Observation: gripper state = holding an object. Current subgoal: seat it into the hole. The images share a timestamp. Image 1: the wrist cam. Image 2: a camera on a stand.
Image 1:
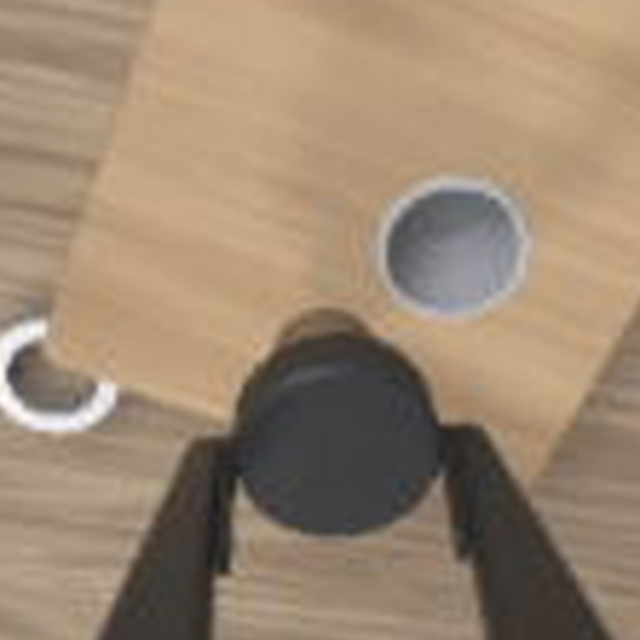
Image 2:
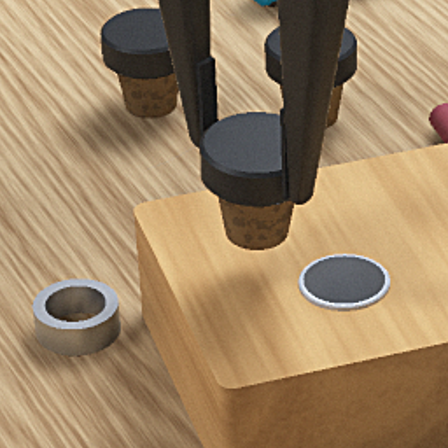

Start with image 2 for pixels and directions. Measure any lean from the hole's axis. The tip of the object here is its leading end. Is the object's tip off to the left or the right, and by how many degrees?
The left, 2.0°
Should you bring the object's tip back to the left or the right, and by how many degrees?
The right, 2.0°
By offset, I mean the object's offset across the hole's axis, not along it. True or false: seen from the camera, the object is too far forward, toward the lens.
False
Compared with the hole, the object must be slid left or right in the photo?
Right
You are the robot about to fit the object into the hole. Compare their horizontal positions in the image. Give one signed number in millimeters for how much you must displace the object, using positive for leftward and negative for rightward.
-22.2 mm
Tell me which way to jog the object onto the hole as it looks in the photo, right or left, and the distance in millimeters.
Right, 22.2 millimeters
